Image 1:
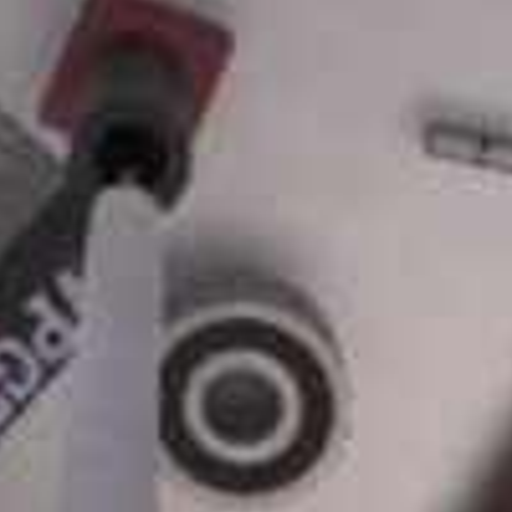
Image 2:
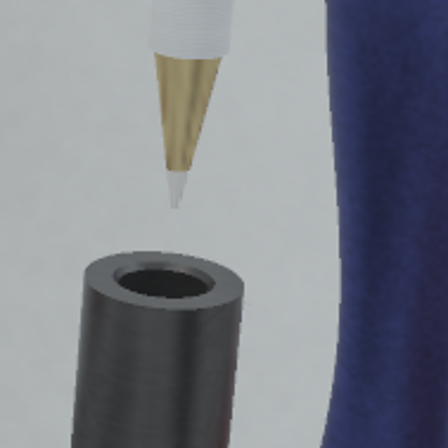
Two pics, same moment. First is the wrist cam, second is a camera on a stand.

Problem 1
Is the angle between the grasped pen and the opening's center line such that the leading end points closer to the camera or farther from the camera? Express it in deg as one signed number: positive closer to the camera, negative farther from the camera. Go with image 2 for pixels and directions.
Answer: 0

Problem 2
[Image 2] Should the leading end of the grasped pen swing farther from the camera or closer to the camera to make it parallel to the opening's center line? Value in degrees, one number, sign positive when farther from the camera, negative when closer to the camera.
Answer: 0
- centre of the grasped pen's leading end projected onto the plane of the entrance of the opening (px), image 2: (168, 279)
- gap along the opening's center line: 9.2 mm
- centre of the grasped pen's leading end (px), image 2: (174, 207)
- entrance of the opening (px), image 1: (129, 161)
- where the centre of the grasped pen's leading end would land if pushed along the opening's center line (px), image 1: (129, 157)
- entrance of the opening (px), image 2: (163, 279)
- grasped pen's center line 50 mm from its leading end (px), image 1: (120, 303)
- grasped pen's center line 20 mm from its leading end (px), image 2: (188, 46)
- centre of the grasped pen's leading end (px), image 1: (128, 175)
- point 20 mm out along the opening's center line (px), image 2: (177, 121)
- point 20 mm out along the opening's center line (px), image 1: (127, 202)
